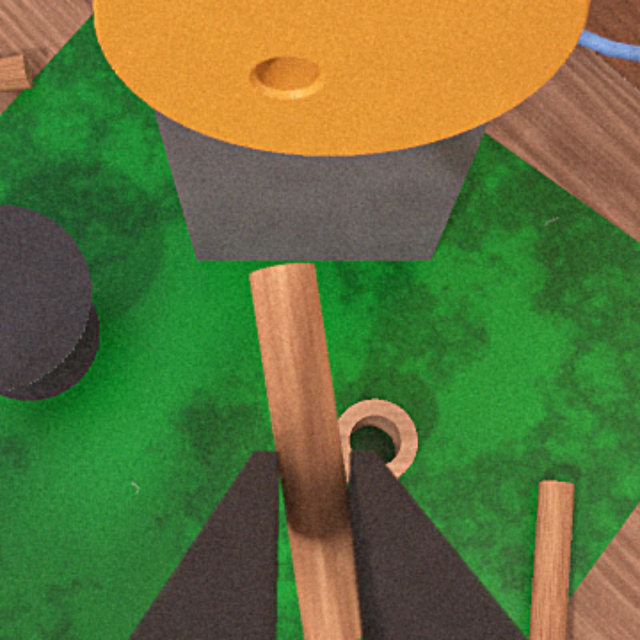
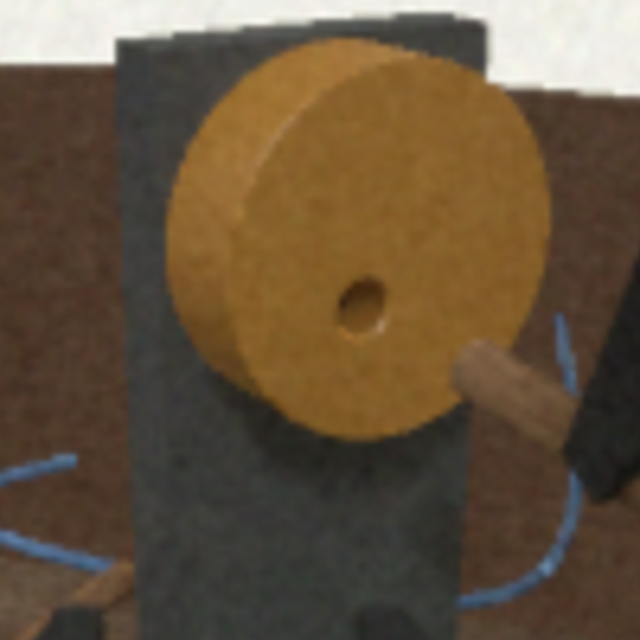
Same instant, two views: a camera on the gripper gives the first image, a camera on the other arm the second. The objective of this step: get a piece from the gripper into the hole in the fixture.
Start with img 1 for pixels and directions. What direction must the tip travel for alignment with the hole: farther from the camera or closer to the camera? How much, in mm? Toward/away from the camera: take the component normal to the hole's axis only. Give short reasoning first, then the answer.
Img 1: tip at (282, 270), hole at (287, 78)
Img 2: tip at (471, 366), hole at (364, 309)
Let g be the gap along the axis, d the offset away from img 1's camera, and s the offset to the right in img 1
s ≈ -0.9 mm
In img 1 it looks 31.5 mm out along the axis: 0.86 g + 0.52 d = 31.5
In img 2 it looks 0.5 mm across the axis (down is positive): 0.86 d - 0.51 s = 0.5
Solving: g = 36.6 mm, d = 0.0 mm
Answer: 0.0 mm

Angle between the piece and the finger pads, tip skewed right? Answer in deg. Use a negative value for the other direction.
-9

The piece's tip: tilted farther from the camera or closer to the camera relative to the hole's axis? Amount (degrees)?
Closer, 10 deg

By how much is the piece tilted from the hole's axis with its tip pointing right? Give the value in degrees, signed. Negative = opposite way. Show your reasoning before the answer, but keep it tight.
Tip at (282, 270)
50 mm back along its center line: (324, 551)
If it were straight, that would be at (281, 557)
The difference has a component of 44.0 px right
At about 5.83 px/mm, that's 44.0 / 5.83 = 7.5 mm
Its back end leans asin(7.5 / 50) = 9° that way, so its tip points left
Answer: -9
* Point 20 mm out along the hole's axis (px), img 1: (287, 181)
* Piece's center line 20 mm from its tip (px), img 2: (549, 416)
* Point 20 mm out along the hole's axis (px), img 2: (422, 338)
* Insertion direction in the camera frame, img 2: [-0.48, -0.42, 0.77]
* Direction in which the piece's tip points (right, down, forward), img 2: [-0.60, -0.52, 0.60]
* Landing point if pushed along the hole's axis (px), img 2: (360, 310)
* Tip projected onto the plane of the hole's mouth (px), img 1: (282, 78)

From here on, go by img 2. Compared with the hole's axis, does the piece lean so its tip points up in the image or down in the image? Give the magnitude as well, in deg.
Up, 4 deg

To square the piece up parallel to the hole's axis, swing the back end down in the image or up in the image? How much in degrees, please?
Up, 4 deg
